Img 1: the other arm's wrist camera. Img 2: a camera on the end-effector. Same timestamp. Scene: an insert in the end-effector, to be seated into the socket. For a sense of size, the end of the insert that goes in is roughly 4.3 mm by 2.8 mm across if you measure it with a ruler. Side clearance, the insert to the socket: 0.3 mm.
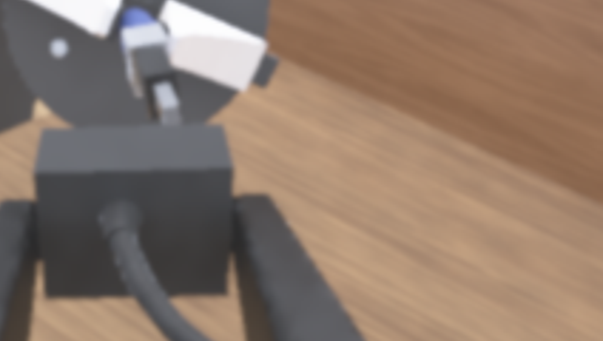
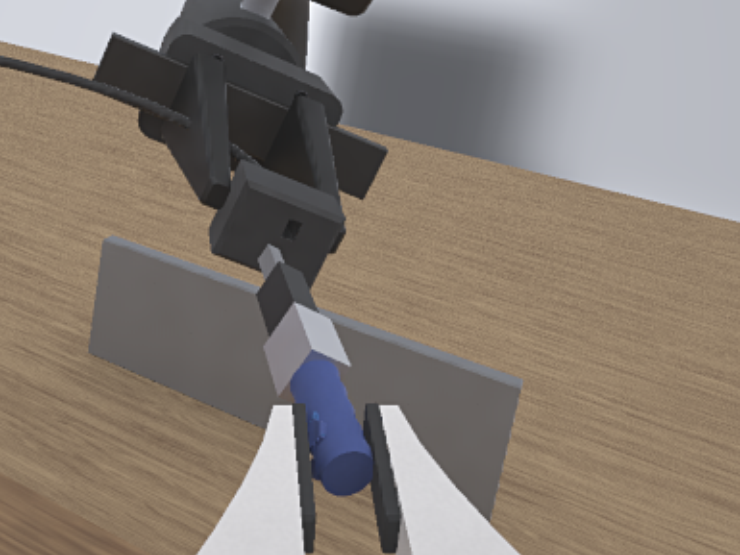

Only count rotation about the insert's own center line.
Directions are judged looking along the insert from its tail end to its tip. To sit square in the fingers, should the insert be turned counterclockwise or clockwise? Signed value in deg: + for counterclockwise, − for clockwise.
32

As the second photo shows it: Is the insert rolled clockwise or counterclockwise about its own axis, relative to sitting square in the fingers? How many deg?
clockwise, 32°

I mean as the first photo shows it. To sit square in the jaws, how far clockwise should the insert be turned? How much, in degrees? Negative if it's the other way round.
32

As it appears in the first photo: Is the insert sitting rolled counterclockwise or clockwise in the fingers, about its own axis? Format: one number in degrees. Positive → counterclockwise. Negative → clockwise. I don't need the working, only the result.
32
